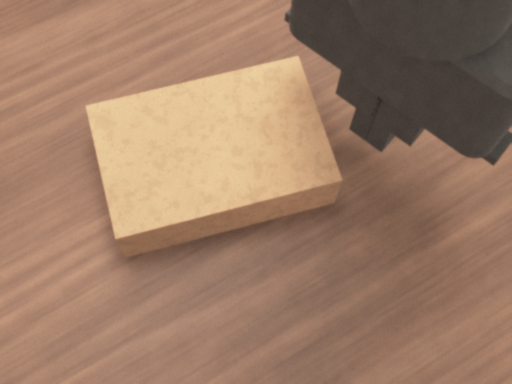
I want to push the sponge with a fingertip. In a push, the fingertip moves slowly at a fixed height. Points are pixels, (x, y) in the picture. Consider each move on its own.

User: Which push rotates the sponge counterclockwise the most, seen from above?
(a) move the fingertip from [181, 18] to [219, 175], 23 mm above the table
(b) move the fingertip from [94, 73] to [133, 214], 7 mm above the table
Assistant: (b)
